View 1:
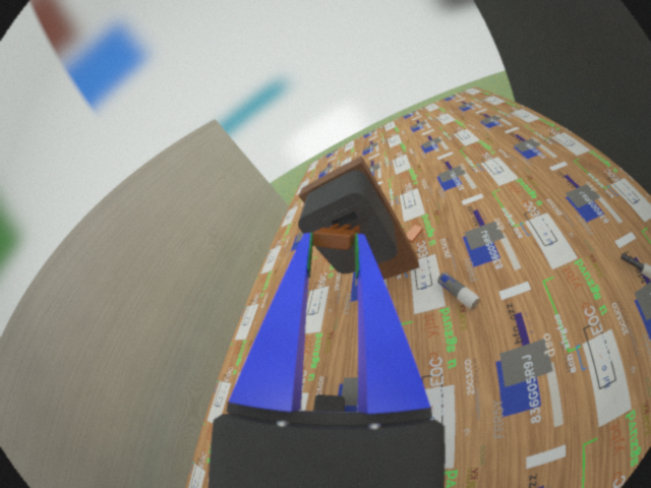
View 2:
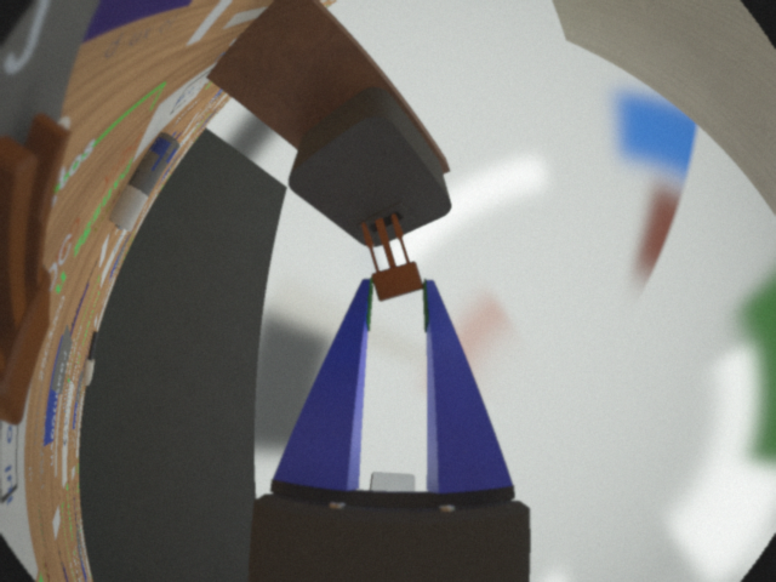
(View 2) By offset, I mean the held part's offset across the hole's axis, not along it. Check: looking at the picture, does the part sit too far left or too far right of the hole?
Too far left
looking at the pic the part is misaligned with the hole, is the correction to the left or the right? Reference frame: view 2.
to the right
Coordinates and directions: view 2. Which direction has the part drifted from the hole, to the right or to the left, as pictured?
It has drifted to the left.
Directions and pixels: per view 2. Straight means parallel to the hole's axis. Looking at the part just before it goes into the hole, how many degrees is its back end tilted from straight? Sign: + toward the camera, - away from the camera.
-27°
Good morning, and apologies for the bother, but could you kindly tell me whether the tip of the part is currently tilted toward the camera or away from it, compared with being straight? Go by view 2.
Toward
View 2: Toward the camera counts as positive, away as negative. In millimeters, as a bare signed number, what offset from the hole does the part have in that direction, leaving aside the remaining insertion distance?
5.6
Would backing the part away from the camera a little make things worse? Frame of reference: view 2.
No
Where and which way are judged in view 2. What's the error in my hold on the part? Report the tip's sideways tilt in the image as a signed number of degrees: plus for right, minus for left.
-14°
